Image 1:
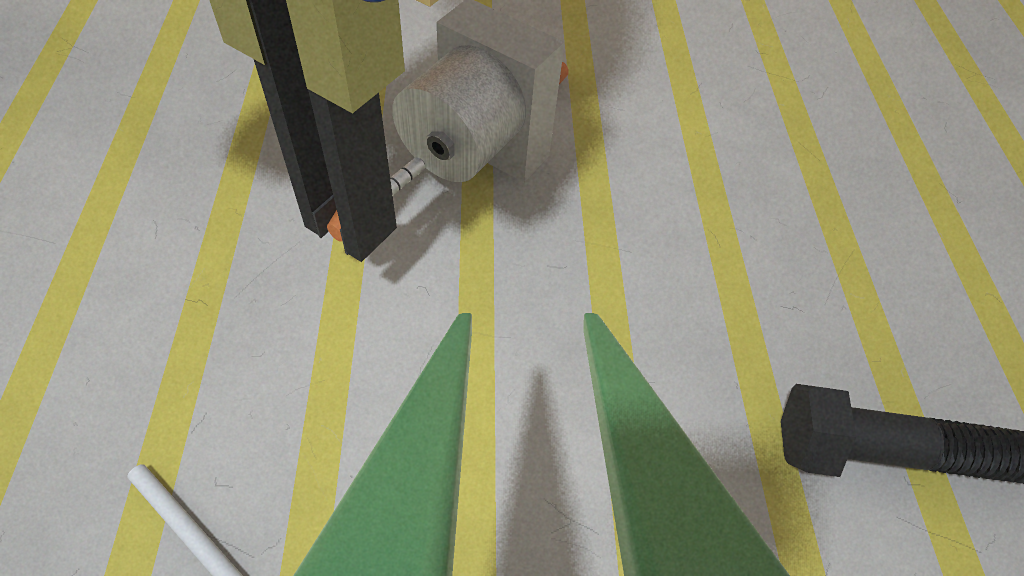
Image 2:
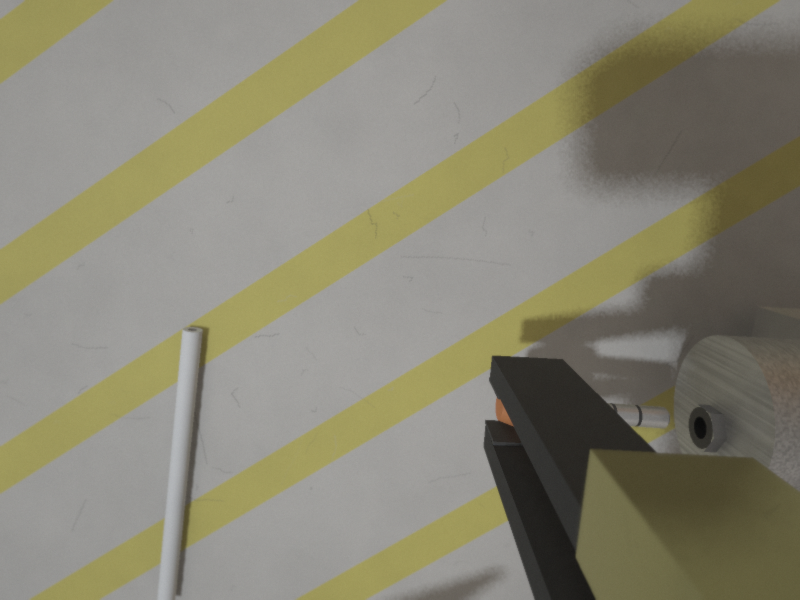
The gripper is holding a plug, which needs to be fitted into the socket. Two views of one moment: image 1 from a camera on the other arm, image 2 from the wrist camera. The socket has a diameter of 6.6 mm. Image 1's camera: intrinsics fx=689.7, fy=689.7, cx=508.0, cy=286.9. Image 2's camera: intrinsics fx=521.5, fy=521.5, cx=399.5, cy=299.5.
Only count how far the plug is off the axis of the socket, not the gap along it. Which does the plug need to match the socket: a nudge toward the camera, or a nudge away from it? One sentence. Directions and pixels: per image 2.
It needs a nudge toward the camera.
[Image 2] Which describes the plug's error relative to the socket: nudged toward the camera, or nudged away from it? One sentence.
It's nudged away from the camera.
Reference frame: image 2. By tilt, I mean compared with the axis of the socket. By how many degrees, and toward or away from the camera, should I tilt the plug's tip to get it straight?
3 degrees, toward the camera.
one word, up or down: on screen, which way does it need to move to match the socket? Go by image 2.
down
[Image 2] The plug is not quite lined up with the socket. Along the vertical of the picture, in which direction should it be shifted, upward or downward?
Downward
